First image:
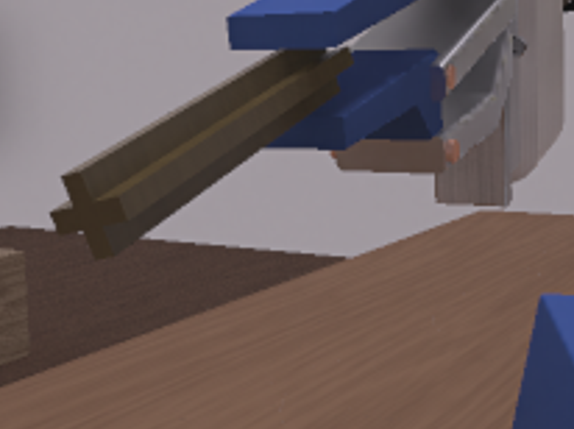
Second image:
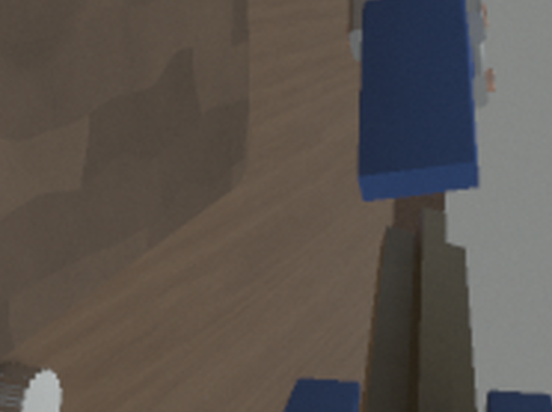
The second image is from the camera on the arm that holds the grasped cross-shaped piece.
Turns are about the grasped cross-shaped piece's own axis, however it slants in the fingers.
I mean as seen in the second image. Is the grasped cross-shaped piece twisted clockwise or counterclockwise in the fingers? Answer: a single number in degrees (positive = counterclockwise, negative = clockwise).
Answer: -13.7

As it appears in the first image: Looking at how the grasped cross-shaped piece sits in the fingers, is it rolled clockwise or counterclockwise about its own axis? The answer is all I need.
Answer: Counterclockwise

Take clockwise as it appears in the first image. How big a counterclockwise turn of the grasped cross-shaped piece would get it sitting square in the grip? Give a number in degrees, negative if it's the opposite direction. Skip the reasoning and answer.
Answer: -13.7

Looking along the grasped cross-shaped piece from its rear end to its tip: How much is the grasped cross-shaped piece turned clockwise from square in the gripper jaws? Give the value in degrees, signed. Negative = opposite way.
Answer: 13.7
